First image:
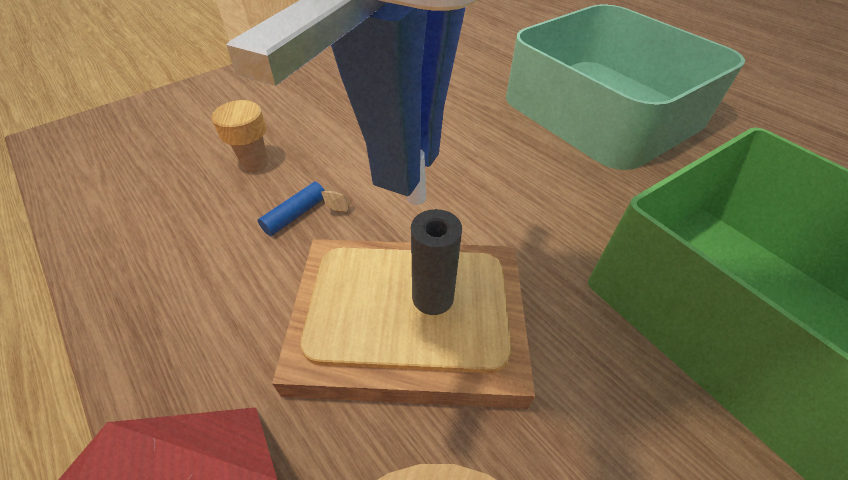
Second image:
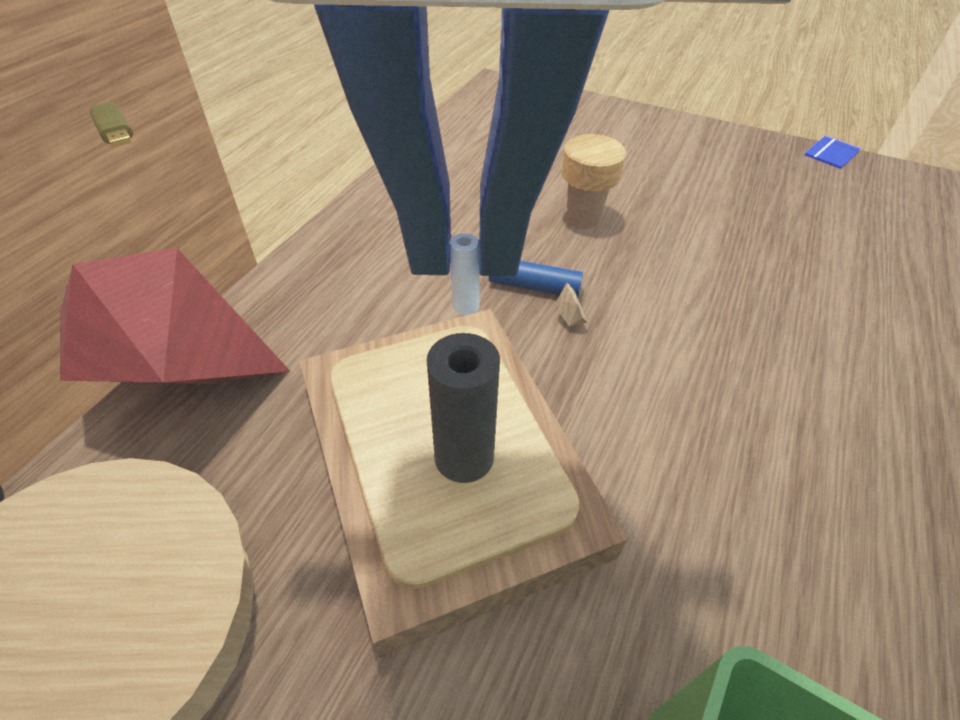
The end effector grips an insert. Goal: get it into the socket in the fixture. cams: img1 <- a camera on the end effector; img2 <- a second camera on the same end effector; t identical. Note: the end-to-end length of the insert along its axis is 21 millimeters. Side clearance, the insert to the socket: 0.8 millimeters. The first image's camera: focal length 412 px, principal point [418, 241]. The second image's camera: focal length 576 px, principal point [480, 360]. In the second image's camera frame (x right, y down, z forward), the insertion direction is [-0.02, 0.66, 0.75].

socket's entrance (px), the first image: [436, 227]
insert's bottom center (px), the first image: [416, 198]
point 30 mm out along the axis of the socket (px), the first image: [439, 168]
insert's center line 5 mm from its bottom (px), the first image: [415, 188]
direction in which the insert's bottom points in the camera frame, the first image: [0.04, 0.65, 0.76]
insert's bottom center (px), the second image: [466, 306]
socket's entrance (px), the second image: [463, 359]
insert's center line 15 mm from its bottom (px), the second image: [464, 261]
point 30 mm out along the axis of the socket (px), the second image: [462, 277]
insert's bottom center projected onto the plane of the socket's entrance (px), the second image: [466, 335]
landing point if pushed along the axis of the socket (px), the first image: [416, 219]
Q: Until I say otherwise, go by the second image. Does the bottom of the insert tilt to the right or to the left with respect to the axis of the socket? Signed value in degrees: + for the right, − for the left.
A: 1
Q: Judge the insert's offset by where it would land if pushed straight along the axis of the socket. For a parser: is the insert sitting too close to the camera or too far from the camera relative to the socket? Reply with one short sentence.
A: It is too far from the camera.
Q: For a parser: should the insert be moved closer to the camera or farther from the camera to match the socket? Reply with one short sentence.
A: It should be moved closer to the camera.
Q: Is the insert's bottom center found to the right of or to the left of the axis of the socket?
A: right
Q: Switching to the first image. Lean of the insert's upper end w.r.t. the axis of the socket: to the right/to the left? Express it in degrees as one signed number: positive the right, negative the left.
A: -2
